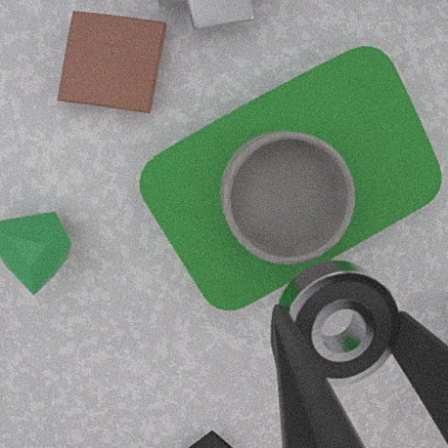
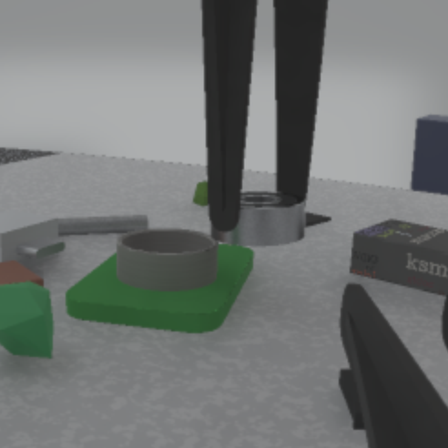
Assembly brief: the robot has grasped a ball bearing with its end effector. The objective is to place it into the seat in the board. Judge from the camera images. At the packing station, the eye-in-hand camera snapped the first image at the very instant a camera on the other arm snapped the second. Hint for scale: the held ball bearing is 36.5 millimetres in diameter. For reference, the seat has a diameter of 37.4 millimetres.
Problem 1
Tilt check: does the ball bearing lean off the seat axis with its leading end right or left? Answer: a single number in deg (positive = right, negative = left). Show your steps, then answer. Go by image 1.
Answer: Leading end at (331, 315)
10 mm back along its center line: (340, 326)
If it were straight, that would be at (340, 328)
The difference has a component of 0.7 px left
At about 3.13 px/mm, that's 0.7 / 3.13 = 0.2 mm
Its rear end leans asin(0.2 / 10) = 1° that way, so its leading end points right
Final answer: 1
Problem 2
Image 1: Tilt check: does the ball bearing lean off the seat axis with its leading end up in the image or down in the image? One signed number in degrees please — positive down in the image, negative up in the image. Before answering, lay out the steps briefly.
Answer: Leading end at (331, 315)
10 mm back along its center line: (340, 326)
If it were straight, that would be at (340, 328)
The difference has a component of 1.4 px up in the image
At about 3.07 px/mm, that's 1.4 / 3.07 = 0.5 mm
Its rear end leans asin(0.5 / 10) = 3° that way, so its leading end points down in the image
Final answer: 3
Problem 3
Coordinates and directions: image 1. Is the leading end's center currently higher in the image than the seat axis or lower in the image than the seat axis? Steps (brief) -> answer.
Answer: Leading end at (331, 315), seat at (291, 199)
Gap along the axis ≈ 7.0 mm
Pushed straight in, it lands at (326, 307)
Its miss has a component of 108.3 px down in the image
Scale that way ≈ 3.04 px/mm
Offset = 108.3 / 3.04 = 35.6 mm
Final answer: Lower
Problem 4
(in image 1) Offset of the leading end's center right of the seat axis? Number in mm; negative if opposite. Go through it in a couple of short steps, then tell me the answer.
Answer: Leading end at (331, 315), seat at (291, 199)
Gap along the axis ≈ 7.0 mm
Pushed straight in, it lands at (326, 307)
Its miss has a component of 42.2 px right
Scale that way ≈ 3.03 px/mm
Offset = 42.2 / 3.03 = 13.9 mm
Final answer: 13.9
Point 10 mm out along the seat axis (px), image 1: (298, 205)
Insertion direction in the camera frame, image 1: [-0.02, -0.34, 0.94]
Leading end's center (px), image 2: (257, 234)
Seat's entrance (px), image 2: (167, 240)
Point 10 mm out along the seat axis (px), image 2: (167, 216)
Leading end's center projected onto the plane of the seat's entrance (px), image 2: (256, 252)
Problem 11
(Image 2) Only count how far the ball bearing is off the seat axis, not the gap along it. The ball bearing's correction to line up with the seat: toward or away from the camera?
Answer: Away
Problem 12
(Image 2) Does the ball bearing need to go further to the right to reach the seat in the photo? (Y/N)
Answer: N
